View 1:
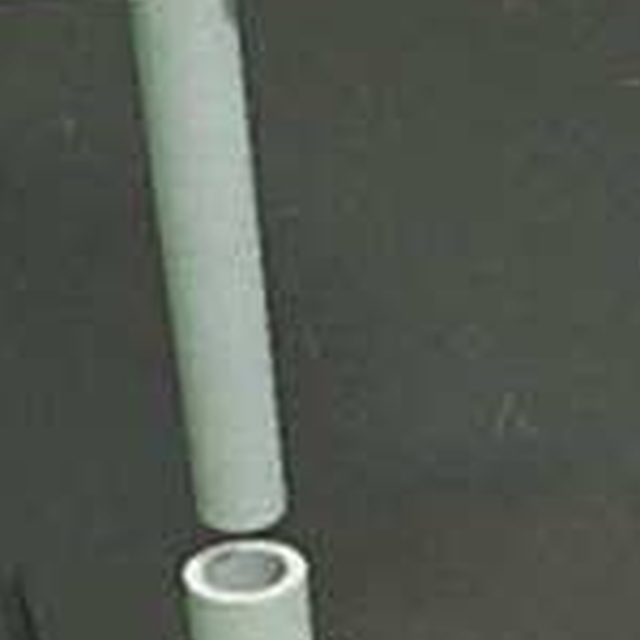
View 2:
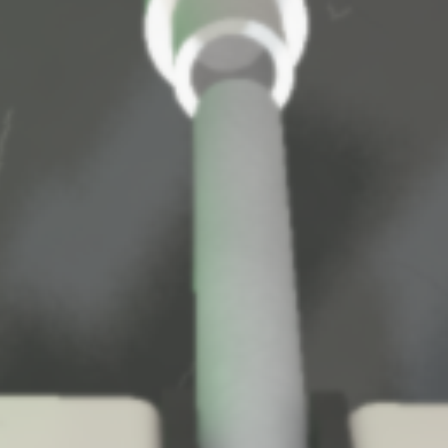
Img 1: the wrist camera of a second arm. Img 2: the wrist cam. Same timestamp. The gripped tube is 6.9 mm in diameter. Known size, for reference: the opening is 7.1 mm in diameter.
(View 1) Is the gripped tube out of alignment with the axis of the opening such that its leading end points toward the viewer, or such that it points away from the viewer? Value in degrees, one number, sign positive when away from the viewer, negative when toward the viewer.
5
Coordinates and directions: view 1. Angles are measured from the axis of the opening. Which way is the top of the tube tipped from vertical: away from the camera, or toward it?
toward
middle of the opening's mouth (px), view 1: (245, 571)
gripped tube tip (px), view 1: (241, 506)
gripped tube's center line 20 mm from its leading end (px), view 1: (215, 283)
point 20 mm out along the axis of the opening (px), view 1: (221, 347)
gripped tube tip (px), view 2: (236, 118)
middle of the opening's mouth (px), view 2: (233, 75)
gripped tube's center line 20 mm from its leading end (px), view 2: (243, 247)
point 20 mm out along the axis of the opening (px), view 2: (247, 175)
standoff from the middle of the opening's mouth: 6.6 mm
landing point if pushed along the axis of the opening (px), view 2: (232, 87)
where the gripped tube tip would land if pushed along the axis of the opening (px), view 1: (248, 577)
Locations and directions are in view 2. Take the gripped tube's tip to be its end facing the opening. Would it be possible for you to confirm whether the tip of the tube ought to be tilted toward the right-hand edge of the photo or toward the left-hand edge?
It ought to be tilted toward the left-hand edge.
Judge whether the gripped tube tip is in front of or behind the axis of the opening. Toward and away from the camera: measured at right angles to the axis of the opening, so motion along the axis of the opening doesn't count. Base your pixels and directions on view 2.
behind
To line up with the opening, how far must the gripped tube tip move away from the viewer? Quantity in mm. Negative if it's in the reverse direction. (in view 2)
-1.0
